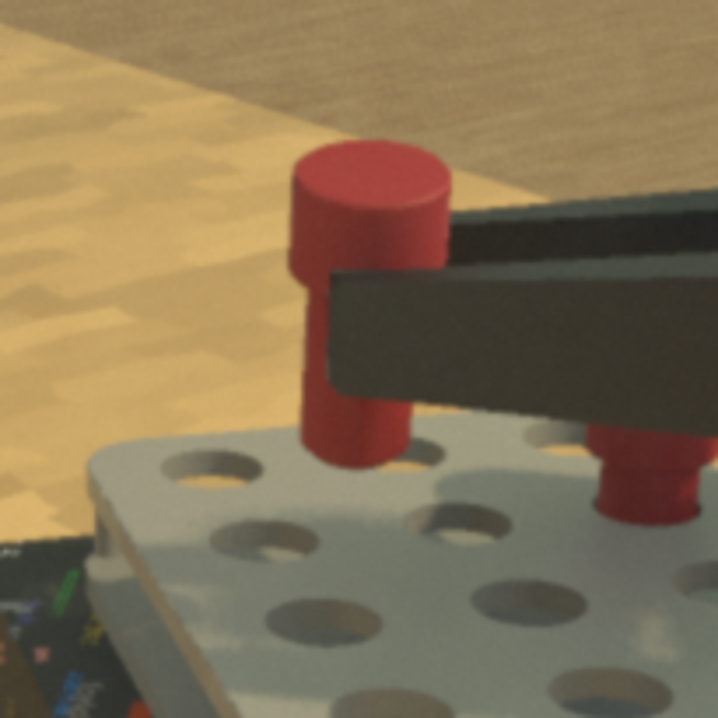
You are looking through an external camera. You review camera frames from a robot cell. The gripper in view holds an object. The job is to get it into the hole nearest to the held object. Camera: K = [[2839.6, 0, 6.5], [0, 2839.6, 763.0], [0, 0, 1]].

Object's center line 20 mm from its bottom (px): [361, 331]
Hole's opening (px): [323, 622]
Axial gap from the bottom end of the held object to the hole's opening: 29 mm
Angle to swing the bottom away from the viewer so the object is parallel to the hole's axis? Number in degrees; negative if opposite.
-9
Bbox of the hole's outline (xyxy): [264, 598, 383, 647]
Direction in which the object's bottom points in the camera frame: [0.02, 0.80, 0.59]
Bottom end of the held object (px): [353, 449]
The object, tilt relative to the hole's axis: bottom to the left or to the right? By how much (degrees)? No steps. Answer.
1° left
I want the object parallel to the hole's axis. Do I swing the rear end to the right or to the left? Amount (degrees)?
1° left
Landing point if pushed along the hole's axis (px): [345, 623]
